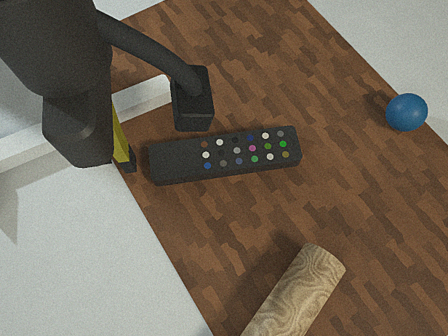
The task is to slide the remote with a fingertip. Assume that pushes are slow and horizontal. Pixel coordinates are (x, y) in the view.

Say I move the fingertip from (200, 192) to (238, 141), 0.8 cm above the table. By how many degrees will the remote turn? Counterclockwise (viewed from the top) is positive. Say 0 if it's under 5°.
0
